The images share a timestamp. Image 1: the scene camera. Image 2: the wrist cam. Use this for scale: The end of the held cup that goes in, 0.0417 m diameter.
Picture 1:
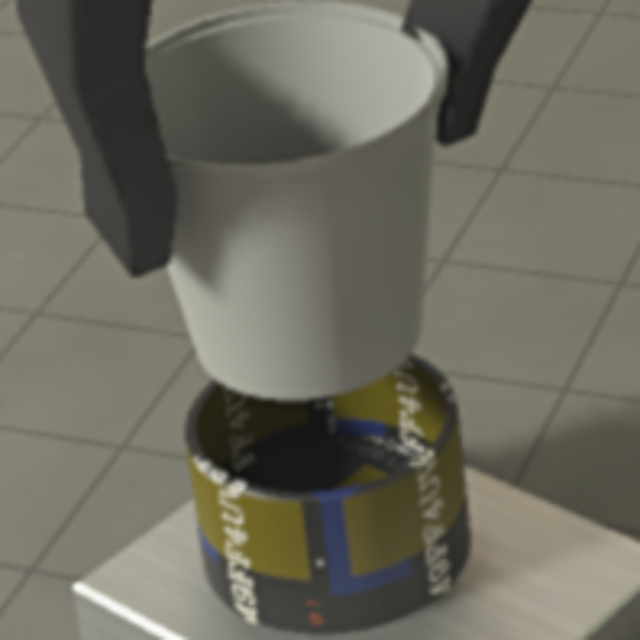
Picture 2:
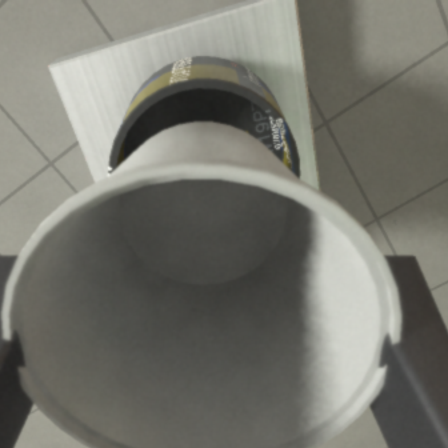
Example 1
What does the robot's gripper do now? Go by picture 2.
It's lined up and straight, so guide it straight in.
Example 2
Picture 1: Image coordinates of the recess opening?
(320, 415)
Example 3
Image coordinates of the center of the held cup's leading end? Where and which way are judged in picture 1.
(309, 332)
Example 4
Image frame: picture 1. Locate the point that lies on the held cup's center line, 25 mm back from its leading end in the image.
(293, 213)
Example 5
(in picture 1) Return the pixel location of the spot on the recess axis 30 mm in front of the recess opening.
(303, 275)
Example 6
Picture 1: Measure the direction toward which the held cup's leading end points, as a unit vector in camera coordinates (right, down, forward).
[0.12, 0.93, 0.34]
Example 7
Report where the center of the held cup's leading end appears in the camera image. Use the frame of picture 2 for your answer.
(203, 212)
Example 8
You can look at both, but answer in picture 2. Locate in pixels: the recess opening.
(204, 182)
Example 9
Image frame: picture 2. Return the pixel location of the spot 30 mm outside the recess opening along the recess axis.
(204, 234)
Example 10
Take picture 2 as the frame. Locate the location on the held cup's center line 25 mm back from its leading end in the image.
(202, 266)
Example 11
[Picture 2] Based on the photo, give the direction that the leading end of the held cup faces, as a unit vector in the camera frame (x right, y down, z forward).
[0.01, -0.60, 0.80]
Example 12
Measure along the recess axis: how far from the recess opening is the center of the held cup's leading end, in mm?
18.2 mm
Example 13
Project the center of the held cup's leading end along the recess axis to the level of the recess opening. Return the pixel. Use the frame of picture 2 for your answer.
(202, 183)
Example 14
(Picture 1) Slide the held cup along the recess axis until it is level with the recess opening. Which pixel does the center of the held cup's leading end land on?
(319, 416)
